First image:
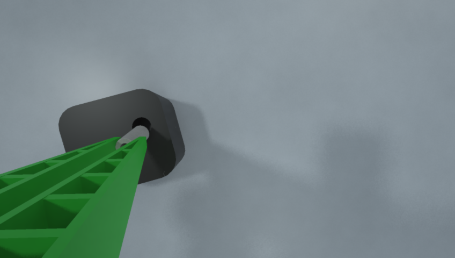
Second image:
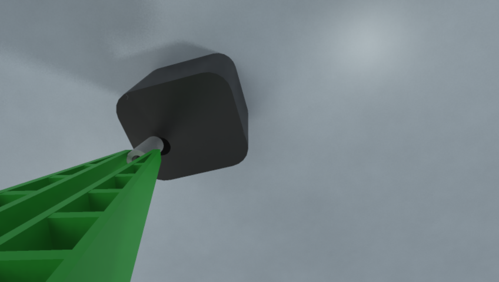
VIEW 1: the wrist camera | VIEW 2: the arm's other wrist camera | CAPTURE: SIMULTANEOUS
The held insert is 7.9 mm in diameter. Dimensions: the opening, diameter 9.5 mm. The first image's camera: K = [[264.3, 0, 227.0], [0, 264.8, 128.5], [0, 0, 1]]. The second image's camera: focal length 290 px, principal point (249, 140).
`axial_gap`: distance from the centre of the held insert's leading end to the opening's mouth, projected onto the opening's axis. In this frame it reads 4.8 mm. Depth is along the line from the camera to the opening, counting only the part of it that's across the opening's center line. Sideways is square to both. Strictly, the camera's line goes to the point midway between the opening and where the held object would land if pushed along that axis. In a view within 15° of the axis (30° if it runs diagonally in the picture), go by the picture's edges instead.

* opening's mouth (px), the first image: (141, 126)
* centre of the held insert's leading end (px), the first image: (140, 133)
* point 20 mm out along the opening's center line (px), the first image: (128, 127)
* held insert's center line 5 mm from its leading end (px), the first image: (137, 136)
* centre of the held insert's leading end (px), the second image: (154, 145)
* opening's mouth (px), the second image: (160, 146)
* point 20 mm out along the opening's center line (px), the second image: (146, 170)
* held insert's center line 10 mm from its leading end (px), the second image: (147, 151)
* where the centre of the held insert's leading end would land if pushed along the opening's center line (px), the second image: (157, 140)
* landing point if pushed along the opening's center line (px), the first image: (143, 133)

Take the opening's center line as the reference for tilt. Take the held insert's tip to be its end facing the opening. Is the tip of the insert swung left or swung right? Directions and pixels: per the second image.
It's swung right.

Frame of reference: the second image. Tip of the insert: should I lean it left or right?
Left.

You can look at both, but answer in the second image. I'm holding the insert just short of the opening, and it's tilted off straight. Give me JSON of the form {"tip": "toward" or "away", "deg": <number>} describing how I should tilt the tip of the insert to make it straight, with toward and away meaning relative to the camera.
{"tip": "toward", "deg": 11.3}

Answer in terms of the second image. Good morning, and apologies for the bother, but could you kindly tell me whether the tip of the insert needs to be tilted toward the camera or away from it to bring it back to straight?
Toward

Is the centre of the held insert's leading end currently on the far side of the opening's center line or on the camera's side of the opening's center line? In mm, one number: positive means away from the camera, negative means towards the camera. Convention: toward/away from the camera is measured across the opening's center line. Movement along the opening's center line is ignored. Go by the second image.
-2

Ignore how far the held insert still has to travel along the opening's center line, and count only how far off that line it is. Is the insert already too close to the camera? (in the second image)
Yes

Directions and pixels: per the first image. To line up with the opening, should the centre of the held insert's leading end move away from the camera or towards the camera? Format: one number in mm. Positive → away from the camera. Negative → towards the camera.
0
